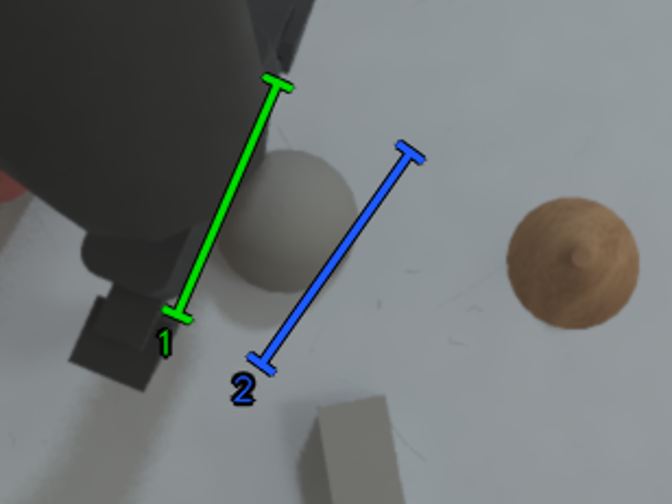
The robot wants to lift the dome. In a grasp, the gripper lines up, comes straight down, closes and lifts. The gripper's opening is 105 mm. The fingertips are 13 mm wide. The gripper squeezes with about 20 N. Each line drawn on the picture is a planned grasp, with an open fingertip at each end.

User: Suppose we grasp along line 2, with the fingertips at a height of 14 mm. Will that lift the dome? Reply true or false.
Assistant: false
